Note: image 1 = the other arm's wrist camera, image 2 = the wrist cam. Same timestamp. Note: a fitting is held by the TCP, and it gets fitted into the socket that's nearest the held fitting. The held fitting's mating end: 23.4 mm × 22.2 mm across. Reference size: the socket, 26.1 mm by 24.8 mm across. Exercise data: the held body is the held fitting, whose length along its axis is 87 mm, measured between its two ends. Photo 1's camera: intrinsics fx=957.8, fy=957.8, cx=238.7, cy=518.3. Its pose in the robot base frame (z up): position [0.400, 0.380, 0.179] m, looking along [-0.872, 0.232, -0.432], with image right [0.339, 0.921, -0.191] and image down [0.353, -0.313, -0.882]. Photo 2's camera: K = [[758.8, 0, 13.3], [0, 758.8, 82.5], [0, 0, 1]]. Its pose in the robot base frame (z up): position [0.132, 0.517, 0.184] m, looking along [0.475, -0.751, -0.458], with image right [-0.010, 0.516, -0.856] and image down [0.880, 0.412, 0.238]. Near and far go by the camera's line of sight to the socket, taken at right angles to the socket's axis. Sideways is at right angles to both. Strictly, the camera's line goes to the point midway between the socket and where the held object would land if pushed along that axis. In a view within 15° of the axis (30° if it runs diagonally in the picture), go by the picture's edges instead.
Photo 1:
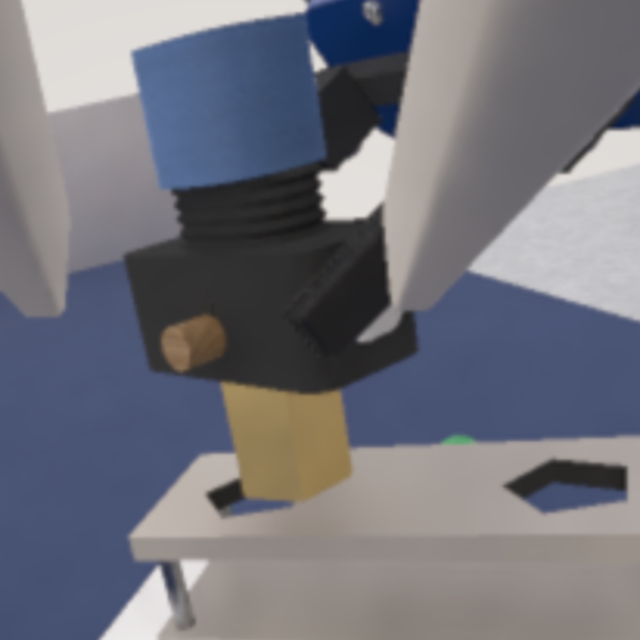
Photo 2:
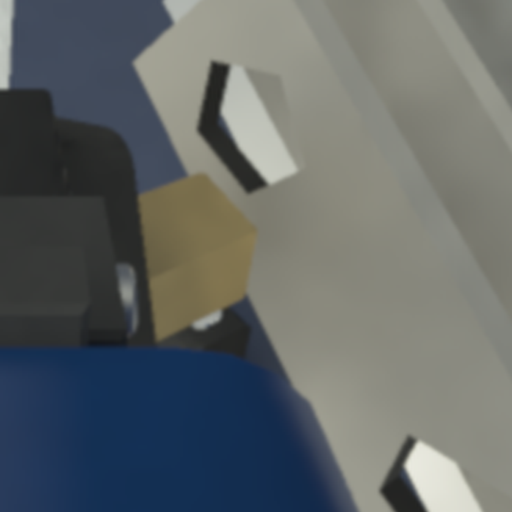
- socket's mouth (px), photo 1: x=257, y=492
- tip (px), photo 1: x=296, y=481
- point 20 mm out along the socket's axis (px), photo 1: x=241, y=412
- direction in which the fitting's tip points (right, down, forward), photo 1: [0.19, 0.90, 0.40]
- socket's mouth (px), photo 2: x=245, y=126
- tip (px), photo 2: x=212, y=233
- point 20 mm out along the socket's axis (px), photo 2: x=161, y=157
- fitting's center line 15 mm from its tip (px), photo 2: x=150, y=260
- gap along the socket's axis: 8.2 mm
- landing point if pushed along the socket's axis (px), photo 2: x=244, y=219
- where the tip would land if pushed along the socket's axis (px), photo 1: x=303, y=515
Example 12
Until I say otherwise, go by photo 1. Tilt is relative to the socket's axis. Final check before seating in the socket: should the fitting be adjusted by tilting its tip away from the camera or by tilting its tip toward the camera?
It should be adjusted by tilting its tip 2.1° away from the camera.
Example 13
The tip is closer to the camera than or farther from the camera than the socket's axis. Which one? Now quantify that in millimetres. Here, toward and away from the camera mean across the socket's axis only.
closer, 16.9 mm
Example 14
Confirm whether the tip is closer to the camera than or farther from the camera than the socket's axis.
closer
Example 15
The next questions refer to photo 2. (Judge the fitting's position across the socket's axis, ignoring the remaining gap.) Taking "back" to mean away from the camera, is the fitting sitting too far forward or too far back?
too far back
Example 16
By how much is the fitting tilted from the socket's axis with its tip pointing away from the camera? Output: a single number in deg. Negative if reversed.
2.0
